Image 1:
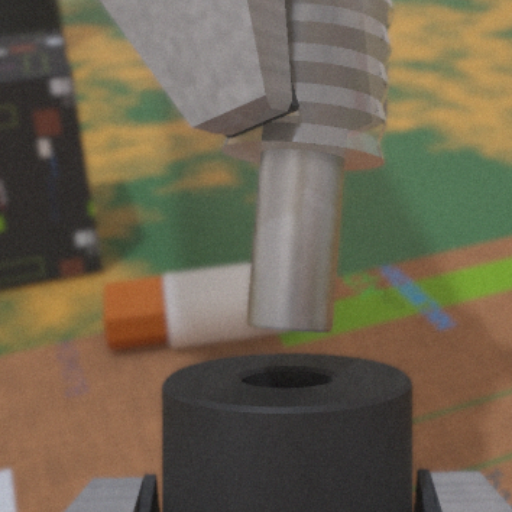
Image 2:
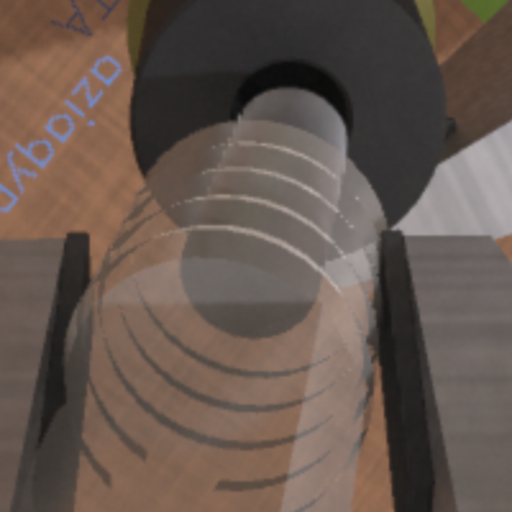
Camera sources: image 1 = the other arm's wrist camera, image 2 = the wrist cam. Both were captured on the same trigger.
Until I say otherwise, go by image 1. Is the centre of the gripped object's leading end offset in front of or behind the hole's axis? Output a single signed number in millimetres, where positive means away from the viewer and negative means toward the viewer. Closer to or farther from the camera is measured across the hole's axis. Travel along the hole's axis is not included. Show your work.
Image 1: leading end at (289, 329), hole at (287, 376)
Image 2: leading end at (290, 142), hole at (289, 119)
Let g be the gap along the axis, d the offset away from image 1's camera, and s the offset to the right in image 1
s ≈ 0.2 mm
In image 1 it looks 4.1 mm out along the axis: 0.98 g + 0.22 d = 4.1
In image 2 it looks 0.0 mm across the axis (right is positive): -0.93 d - 0.37 s = 0.0
Solving: g = 4.2 mm, d = -0.1 mm
Answer: -0.1
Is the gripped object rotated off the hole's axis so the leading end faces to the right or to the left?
left
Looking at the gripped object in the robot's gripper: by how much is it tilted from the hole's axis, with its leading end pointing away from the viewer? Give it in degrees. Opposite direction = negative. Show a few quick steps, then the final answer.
If it were straight, the gripped object would be seen about 81° from end-on
It's seen about 88° from end-on
Its rear end leans 88 - 81 = 7° away from the viewer, so its leading end points toward the viewer
Answer: -7
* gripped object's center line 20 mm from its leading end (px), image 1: (306, 111)
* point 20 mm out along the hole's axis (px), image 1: (286, 154)
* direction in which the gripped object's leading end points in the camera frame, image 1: [-0.08, 0.99, -0.13]
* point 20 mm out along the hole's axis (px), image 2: (300, 256)
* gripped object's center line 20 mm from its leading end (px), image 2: (246, 282)
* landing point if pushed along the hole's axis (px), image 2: (288, 117)
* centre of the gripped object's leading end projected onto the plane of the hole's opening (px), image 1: (289, 376)
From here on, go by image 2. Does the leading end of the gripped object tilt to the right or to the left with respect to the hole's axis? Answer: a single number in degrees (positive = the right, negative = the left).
9
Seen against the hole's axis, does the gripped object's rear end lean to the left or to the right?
left
